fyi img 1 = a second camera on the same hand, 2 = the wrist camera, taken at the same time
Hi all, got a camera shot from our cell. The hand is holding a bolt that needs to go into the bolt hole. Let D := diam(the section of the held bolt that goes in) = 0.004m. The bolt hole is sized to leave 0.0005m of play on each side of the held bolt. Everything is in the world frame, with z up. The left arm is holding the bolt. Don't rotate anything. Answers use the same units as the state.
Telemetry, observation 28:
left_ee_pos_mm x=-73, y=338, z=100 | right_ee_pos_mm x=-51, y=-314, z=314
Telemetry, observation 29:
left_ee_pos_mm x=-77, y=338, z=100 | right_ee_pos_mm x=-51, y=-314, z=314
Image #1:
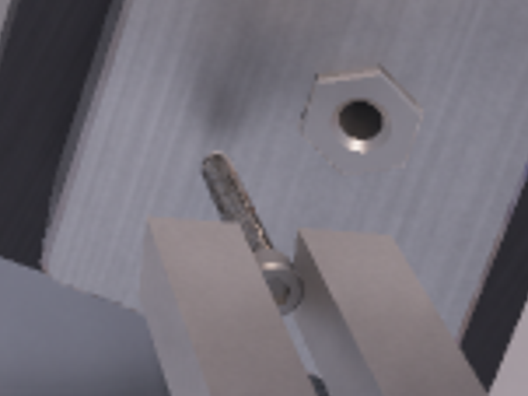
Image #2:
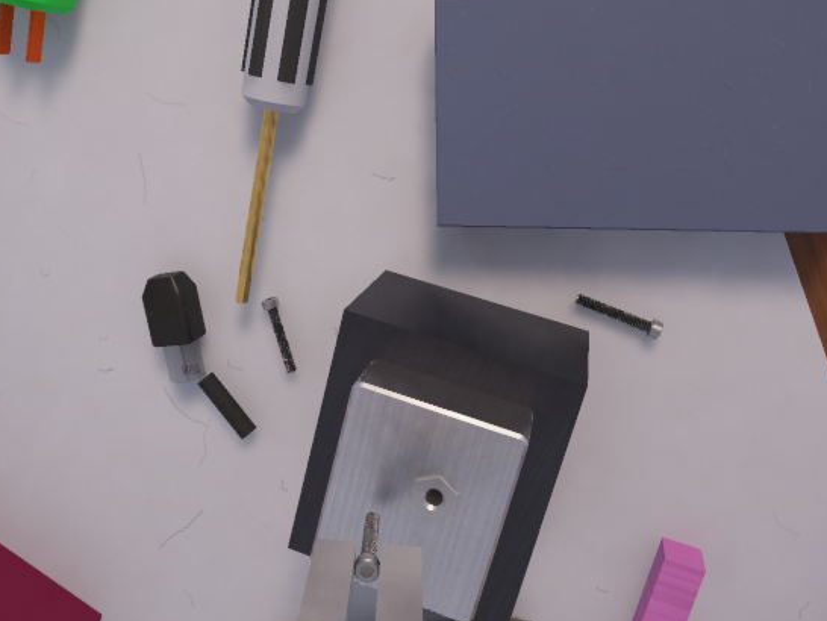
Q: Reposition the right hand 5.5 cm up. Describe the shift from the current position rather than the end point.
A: x=0, y=0, z=55

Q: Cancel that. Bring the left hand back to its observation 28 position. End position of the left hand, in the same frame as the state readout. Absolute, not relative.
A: x=-73, y=338, z=100
